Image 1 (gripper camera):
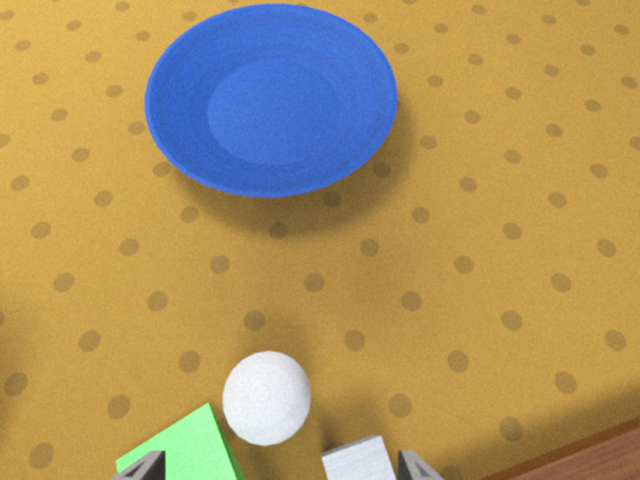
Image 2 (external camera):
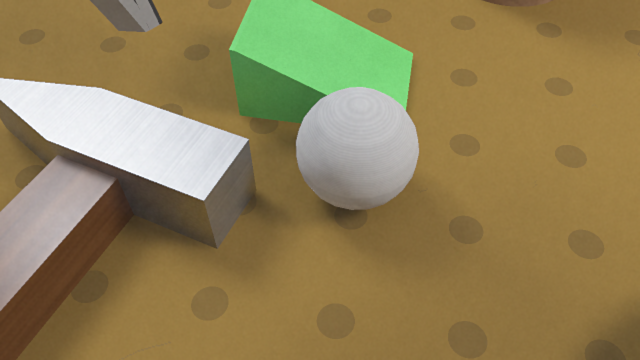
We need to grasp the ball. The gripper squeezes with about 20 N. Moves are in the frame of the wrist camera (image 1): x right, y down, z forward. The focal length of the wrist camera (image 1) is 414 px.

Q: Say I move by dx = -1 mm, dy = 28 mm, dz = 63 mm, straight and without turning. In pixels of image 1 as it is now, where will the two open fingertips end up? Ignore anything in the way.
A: (215, 457) and (370, 458)

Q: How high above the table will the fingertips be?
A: 16 mm

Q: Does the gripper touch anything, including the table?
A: Yes.

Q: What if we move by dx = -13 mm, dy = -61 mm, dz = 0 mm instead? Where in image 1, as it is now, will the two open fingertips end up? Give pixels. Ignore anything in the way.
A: (123, 278) and (354, 279)

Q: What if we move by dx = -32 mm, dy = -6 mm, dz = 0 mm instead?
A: (62, 454) and (294, 455)

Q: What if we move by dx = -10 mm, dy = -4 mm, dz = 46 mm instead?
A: (183, 403) and (354, 403)
